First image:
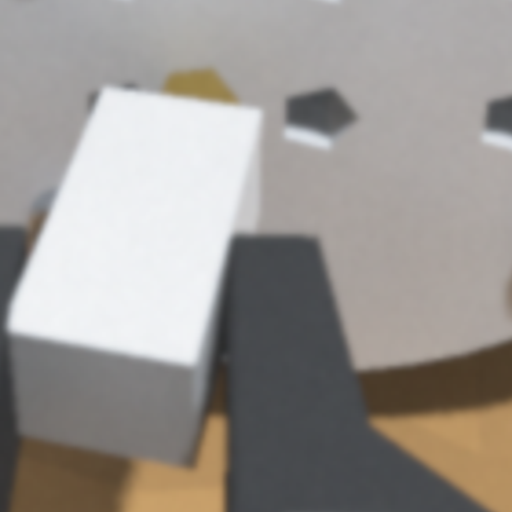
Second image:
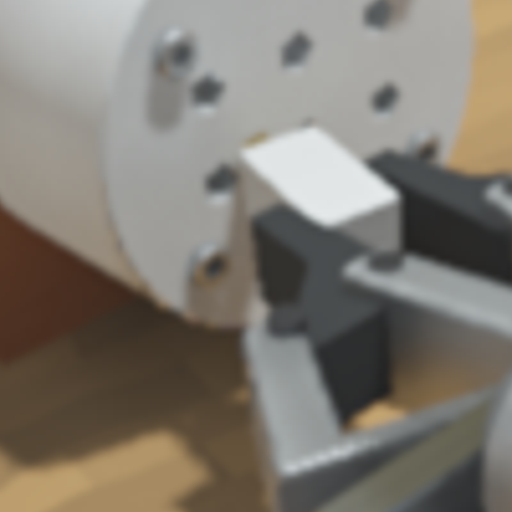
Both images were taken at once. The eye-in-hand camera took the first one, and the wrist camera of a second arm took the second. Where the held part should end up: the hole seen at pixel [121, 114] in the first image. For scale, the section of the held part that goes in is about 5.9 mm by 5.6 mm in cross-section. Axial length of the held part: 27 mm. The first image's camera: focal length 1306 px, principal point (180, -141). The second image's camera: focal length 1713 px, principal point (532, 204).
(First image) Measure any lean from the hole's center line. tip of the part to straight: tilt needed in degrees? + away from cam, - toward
+4°
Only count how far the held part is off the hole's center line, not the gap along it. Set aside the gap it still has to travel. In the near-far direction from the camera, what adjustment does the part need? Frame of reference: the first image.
Move it farther from the camera.
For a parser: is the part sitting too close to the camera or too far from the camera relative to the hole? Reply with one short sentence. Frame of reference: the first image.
It is too close to the camera.
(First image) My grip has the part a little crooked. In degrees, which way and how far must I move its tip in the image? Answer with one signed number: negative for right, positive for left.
11°
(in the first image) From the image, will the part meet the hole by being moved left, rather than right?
Yes
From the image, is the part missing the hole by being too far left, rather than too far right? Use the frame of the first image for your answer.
No
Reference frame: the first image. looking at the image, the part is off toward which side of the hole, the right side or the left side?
the right side
